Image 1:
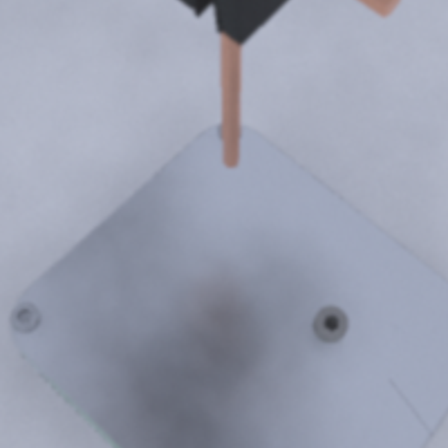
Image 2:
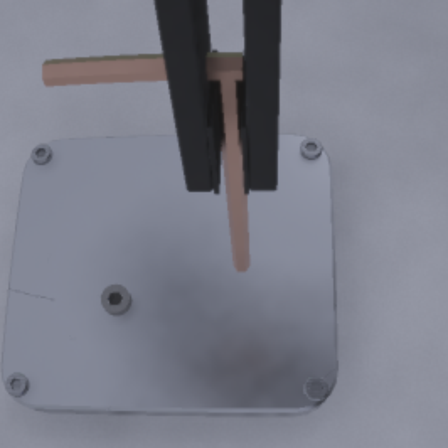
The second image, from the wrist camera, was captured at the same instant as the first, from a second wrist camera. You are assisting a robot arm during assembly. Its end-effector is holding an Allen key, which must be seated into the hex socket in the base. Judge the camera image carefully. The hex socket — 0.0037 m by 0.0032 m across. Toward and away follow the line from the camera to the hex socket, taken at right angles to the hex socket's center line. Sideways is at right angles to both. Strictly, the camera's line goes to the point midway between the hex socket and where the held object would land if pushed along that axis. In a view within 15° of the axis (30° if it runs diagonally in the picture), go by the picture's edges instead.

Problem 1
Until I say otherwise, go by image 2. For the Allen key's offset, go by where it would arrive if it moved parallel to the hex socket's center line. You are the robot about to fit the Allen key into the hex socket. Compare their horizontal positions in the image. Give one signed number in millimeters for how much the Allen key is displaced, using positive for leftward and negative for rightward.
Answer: -28.2 mm
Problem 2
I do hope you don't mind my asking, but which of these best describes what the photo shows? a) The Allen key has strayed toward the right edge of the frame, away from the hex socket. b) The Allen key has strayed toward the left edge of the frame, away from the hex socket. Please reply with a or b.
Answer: a
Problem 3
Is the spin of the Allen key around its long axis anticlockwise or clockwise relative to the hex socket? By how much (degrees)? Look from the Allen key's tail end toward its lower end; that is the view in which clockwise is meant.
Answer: Hard to tell from this view: probably between 24 degrees clockwise and 7 degrees anticlockwise. A closer look or another angle would help.
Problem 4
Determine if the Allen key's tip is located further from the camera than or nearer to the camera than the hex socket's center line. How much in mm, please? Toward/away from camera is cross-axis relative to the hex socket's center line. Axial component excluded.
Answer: Nearer, 15.0 mm
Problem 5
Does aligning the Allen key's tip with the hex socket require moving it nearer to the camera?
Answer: No
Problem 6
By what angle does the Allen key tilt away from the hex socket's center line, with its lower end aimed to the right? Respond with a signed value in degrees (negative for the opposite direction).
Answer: -2
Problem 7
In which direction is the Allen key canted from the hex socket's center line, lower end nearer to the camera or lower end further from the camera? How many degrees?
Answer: Nearer, 3 degrees
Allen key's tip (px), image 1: (231, 161)
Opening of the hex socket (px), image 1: (331, 322)
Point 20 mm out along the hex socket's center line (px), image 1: (349, 291)
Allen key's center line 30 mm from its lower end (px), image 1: (231, 69)
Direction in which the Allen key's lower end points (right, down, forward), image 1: [-0.05, 0.46, 0.89]
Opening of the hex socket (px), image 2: (114, 298)
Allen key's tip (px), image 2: (241, 265)
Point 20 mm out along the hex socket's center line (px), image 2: (95, 272)
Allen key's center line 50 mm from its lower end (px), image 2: (232, 125)
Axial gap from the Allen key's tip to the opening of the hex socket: 28.6 mm
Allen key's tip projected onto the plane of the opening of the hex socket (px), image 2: (245, 304)
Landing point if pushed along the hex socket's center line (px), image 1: (225, 223)
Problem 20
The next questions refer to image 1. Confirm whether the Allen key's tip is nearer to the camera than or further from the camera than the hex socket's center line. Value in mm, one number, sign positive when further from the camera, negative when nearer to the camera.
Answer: 15.1
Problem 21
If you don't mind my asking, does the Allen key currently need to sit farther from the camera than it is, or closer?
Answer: closer
